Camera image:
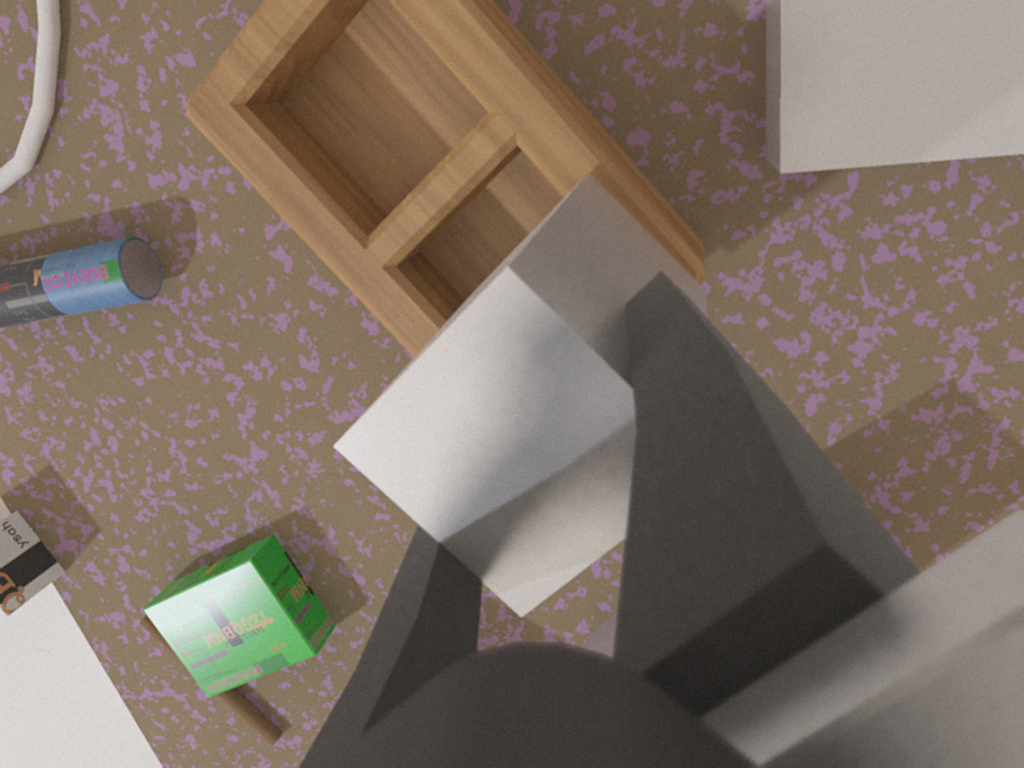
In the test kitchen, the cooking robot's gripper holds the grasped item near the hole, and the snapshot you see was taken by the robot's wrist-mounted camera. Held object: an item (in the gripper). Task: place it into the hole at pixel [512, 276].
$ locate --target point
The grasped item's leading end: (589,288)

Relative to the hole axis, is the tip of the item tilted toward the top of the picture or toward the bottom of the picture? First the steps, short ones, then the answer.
Tip at (589,288)
50 mm back along its center line: (554,366)
If it were straight, that would be at (554,357)
The difference has a component of 9.8 px toward the bottom of the picture
At about 5.64 px/mm, that's 9.8 / 5.64 = 1.7 mm
Its tail end leans asin(1.7 / 50) = 2° that way, so its tip points toward the top of the picture
Final answer: up
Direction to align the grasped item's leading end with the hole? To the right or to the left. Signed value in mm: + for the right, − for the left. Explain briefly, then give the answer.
Tip at (589,288), hole at (512,276)
Gap along the axis ≈ 2.2 mm
Pushed straight in, it lands at (590,286)
Its miss has a component of 77.9 px to the right
Scale that way ≈ 4.35 px/mm
Offset = 77.9 / 4.35 = 17.9 mm
Final answer: -17.9
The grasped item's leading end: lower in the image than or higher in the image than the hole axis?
lower
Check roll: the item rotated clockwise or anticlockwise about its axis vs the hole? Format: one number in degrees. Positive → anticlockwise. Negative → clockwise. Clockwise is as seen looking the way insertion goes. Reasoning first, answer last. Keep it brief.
Across its tip, its midline runs from (531,231) to (645,344)
Matched to the hole, that would run from (534,228) to (642,347)
So it's rolled about 3° anticlockwise
Final answer: 3
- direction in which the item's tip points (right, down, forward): [0.20, -0.37, 0.91]
